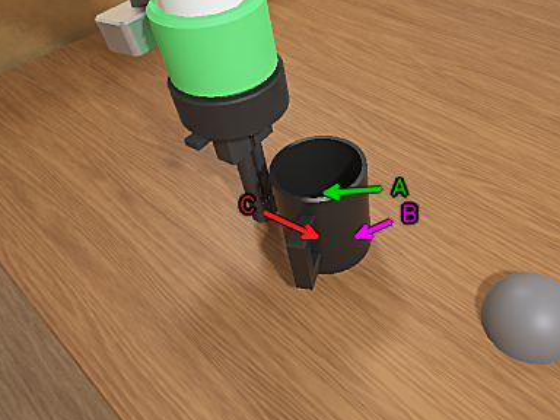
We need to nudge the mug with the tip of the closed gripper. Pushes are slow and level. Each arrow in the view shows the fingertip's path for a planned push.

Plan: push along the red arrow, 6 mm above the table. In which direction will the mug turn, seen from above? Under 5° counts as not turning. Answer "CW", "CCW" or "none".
none
